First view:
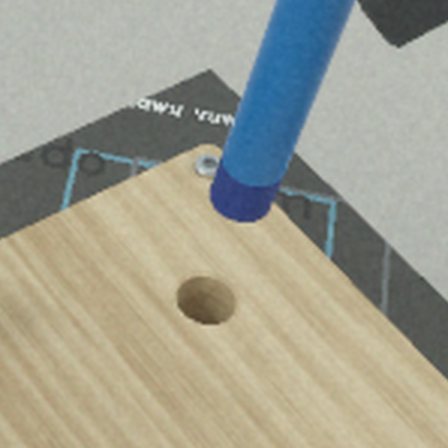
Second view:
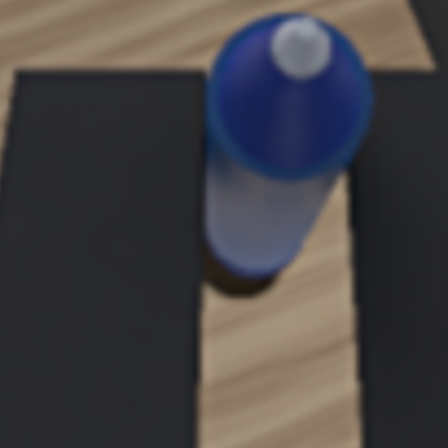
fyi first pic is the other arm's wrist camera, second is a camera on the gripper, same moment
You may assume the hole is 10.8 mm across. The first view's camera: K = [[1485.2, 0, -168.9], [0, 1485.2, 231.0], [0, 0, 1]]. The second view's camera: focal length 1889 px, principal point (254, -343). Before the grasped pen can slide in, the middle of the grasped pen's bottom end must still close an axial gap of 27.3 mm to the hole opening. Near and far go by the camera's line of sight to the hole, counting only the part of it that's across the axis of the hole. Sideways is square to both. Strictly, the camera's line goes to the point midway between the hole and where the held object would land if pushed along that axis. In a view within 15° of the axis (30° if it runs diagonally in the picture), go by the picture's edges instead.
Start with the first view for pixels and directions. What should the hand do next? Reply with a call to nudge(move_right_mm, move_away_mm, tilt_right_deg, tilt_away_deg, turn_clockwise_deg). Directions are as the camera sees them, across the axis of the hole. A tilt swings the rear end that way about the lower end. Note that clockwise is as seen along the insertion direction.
nudge(0.0, 0.0, -2, 2, 0)
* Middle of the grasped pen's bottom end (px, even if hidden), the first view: (238, 201)
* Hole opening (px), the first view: (206, 297)
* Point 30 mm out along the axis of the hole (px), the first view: (242, 191)
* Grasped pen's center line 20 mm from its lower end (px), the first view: (268, 123)
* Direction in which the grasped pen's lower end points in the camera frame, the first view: [-0.01, 0.59, 0.81]
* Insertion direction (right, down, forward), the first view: [0.00, 0.62, 0.79]
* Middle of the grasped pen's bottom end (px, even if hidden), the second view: (255, 226)
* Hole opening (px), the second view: (241, 250)
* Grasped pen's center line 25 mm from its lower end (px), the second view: (262, 200)
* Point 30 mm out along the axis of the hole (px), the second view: (257, 223)
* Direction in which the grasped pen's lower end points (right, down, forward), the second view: [-0.02, 0.37, 0.93]
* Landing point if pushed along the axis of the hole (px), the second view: (241, 250)
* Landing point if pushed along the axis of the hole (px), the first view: (206, 297)
